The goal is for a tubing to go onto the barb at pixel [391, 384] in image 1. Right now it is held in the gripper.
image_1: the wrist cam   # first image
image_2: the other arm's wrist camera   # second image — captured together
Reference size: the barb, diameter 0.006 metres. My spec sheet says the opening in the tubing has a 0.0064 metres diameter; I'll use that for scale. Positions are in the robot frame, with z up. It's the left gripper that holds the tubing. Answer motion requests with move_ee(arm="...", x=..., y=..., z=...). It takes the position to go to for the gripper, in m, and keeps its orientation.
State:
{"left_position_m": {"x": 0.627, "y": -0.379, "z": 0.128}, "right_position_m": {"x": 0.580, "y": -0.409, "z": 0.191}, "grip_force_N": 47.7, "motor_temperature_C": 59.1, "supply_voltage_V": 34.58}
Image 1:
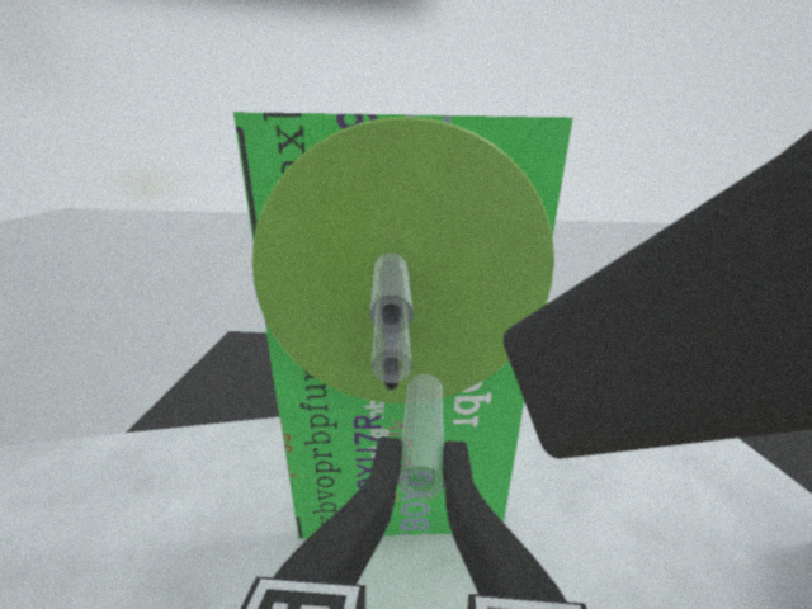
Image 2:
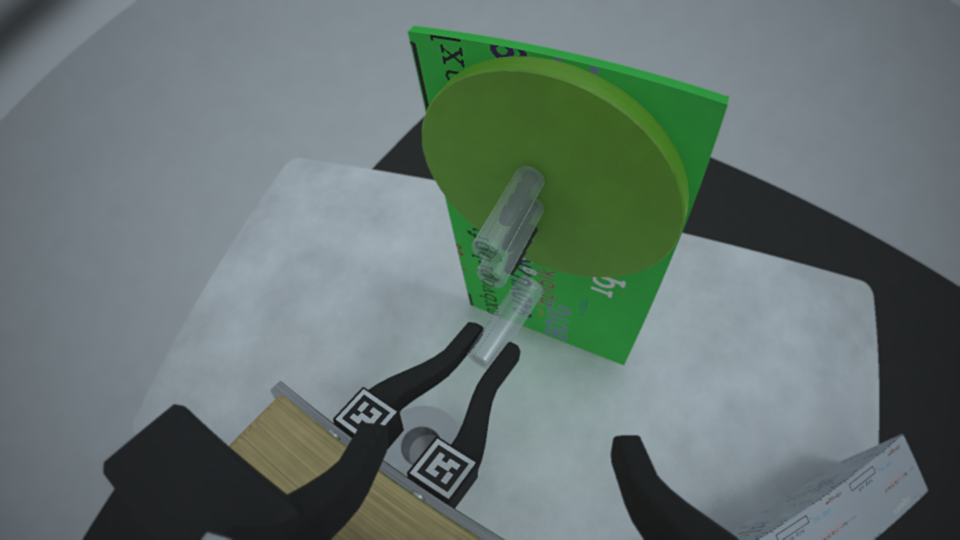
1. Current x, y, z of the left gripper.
{"x": 0.627, "y": -0.379, "z": 0.128}

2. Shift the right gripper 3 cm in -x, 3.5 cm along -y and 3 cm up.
move_ee(arm="right", x=0.550, y=-0.444, z=0.221)
